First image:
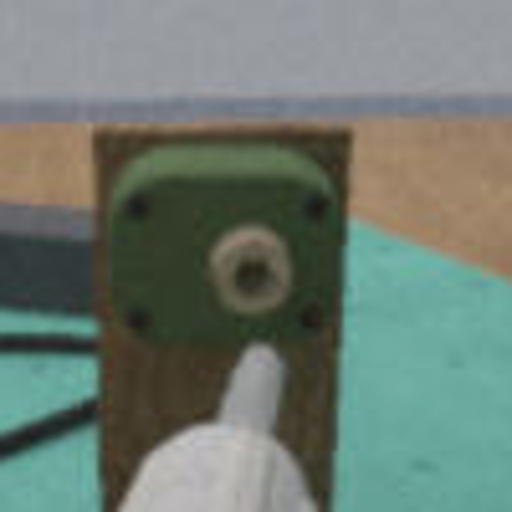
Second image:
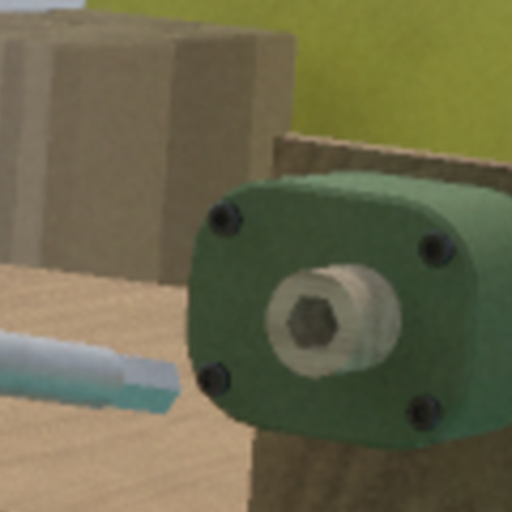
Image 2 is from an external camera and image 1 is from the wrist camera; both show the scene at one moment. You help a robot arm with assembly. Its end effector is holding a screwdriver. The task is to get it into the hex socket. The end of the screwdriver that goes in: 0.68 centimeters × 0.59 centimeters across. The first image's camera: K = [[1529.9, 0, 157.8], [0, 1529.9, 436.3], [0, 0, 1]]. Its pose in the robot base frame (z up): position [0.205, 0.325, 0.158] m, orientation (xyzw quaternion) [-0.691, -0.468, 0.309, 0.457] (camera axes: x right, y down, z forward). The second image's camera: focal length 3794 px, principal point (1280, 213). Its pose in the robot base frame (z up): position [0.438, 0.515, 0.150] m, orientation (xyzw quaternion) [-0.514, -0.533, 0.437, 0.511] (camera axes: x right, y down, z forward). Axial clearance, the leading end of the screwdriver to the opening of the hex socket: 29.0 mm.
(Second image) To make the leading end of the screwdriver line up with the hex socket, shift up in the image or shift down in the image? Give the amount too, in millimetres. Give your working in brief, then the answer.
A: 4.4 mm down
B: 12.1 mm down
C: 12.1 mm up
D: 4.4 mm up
Tip at (160, 387), hex socket at (312, 323)
Gap along the axis ≈ 29.0 mm
Pushed straight in, it lands at (308, 362)
Its miss has a component of 37.2 px down in the image
Scale that way ≈ 8.44 px/mm
Offset = 37.2 / 8.44 = 4.4 mm
=> D
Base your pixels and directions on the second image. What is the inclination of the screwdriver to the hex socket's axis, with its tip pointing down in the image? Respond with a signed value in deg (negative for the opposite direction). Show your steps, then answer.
Tip at (160, 387)
20 mm back along its center line: (35, 368)
If it were straight, that would be at (47, 406)
The difference has a component of 39.4 px up in the image
At about 9.39 px/mm, that's 39.4 / 9.39 = 4.2 mm
Its back end leans asin(4.2 / 20) = 12° that way, so its tip points down in the image
=> 12
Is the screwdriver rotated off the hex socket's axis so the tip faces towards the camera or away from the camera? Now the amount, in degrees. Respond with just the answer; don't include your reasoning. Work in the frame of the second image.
towards, 3°
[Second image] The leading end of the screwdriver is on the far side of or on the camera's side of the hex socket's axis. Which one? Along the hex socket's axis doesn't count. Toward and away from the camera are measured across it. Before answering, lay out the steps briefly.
The second image: tip at (160, 387), hex socket at (312, 323)
The first image: tip at (261, 365), hex socket at (252, 277)
Let g be the gap along the axis, d the offset away from the second image's camera, and s the offset downward in the second image
s ≈ 4.4 mm
In the second image it looks 17.2 mm out along the axis: 0.55 g + 0.83 d - 0.01 s = 17.2
In the first image it looks -1.2 mm across the axis (right is positive): -1.0 d + 0.07 s = -1.2
Solving: g = 29.1 mm, d = 1.5 mm
=> far side
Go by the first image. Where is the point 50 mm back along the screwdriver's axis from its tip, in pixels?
(242, 436)
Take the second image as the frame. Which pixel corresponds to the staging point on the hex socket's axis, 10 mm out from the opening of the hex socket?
(263, 331)
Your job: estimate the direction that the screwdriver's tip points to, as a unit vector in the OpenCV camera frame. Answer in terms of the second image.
[0.40, 0.14, 0.90]
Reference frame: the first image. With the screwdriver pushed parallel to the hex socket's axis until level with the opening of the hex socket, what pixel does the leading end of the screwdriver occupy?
(250, 304)
